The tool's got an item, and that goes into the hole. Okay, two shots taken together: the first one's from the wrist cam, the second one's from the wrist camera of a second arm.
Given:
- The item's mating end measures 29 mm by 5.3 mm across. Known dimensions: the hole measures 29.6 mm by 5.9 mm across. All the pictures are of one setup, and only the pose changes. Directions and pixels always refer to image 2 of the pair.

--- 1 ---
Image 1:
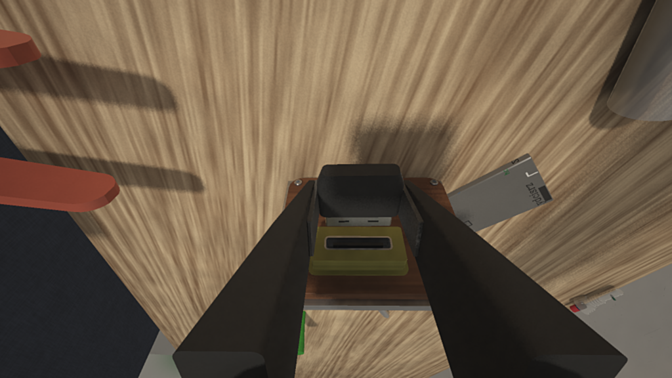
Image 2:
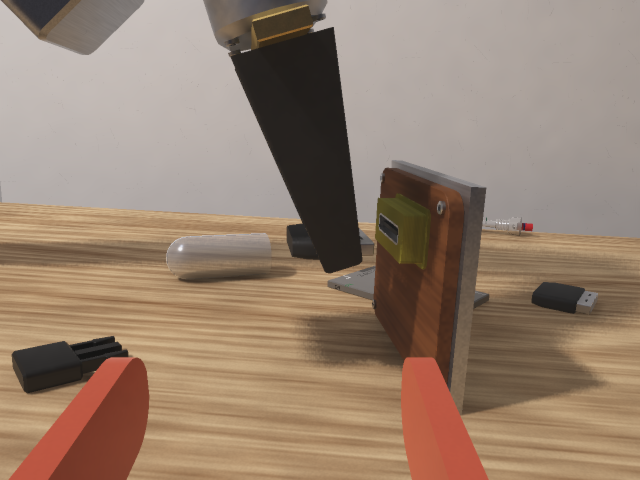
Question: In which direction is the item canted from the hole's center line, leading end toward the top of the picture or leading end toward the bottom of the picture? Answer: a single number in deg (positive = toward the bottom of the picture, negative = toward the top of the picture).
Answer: 0

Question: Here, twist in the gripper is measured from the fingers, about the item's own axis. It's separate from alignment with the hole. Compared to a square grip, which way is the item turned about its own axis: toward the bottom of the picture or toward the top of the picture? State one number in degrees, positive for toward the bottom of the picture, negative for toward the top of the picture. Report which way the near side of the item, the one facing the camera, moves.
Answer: 0

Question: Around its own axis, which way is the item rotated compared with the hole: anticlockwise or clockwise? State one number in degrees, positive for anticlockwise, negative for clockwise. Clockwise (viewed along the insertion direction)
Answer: 0

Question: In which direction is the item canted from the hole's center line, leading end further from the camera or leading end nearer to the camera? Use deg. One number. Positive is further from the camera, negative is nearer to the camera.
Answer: 1

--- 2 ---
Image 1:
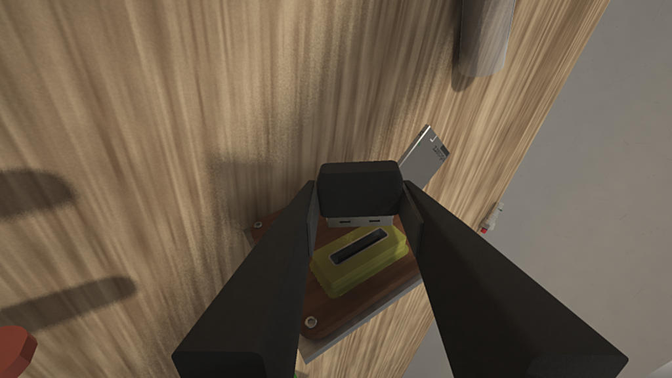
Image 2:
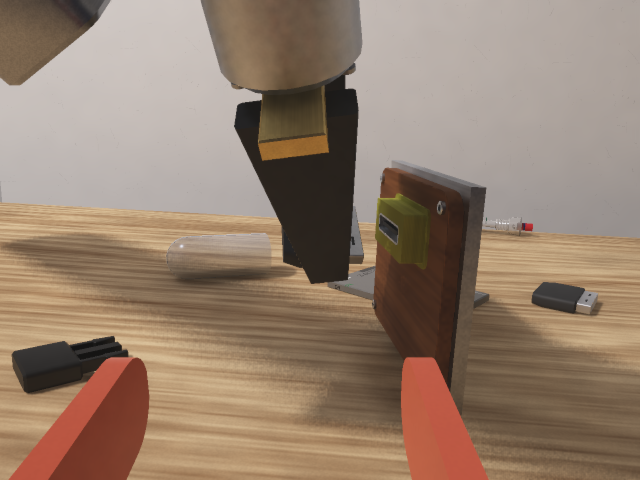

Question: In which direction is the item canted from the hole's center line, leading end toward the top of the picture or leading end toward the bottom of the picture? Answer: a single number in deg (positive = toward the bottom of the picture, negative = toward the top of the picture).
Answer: 1

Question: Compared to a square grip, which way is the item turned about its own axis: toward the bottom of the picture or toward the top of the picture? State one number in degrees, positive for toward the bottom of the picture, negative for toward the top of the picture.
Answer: 0

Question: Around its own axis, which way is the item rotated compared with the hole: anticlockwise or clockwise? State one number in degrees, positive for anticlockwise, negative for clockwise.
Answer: -33

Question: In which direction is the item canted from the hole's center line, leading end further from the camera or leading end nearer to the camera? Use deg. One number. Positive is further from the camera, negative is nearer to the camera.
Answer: 1
